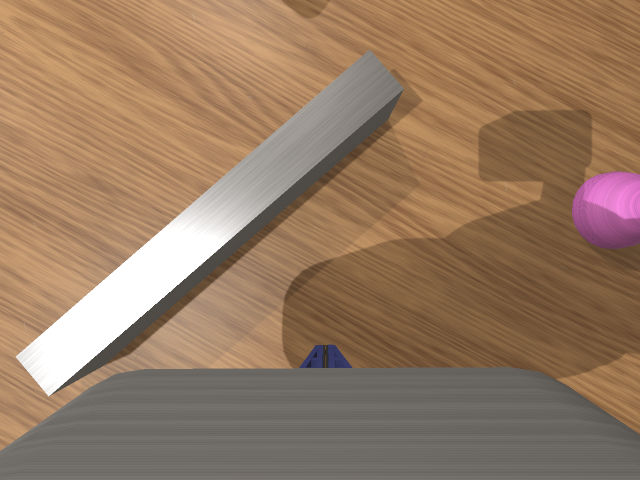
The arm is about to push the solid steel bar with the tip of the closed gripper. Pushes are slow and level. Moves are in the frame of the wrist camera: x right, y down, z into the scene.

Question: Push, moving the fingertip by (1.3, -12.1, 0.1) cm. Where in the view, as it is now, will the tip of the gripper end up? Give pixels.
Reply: (352, 88)

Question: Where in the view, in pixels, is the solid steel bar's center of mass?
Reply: (221, 225)

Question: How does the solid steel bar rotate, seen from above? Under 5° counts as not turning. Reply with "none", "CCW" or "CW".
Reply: CCW

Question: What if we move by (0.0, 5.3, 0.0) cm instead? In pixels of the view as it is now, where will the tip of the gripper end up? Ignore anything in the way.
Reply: (325, 465)
